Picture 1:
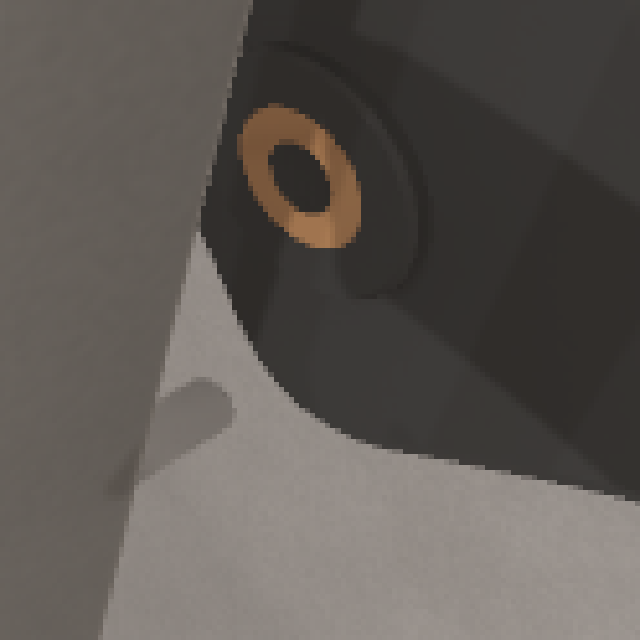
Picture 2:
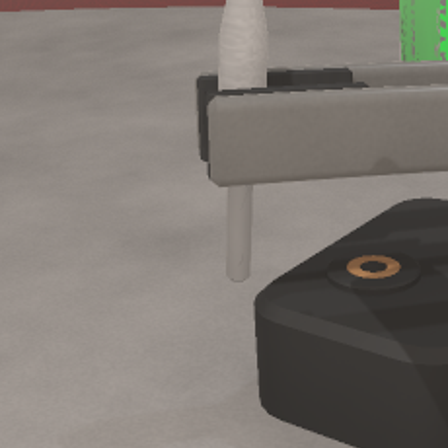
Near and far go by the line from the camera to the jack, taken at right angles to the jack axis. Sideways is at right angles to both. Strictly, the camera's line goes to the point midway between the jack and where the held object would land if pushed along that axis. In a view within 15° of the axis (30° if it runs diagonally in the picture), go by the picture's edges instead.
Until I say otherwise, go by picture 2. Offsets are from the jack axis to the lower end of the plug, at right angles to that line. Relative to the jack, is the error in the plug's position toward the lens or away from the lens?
Toward the lens
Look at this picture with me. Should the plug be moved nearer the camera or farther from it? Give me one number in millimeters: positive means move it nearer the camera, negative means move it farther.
-3.2 mm
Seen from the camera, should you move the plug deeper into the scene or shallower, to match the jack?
Deeper
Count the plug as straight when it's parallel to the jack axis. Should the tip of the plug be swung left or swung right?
It should be swung right.
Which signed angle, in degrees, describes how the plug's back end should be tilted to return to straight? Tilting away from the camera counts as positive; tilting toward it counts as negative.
+3°
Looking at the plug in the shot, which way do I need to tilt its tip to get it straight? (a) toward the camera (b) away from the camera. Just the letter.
a
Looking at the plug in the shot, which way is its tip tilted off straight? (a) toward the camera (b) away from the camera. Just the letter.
b
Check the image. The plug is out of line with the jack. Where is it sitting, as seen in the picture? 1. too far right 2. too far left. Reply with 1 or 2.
2
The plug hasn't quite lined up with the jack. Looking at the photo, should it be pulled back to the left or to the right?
It should be pulled back to the right.
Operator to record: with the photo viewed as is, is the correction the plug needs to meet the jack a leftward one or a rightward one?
Rightward
